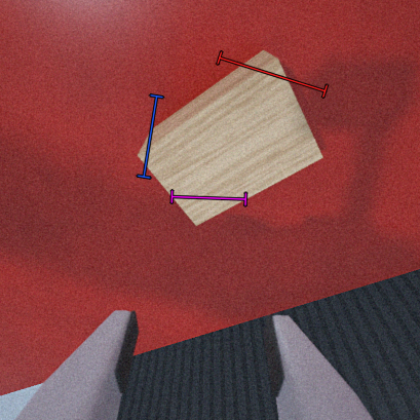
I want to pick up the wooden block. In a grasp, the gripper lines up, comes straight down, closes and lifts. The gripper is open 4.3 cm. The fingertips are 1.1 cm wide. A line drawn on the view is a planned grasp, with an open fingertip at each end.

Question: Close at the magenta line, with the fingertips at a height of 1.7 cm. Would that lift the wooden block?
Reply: No.
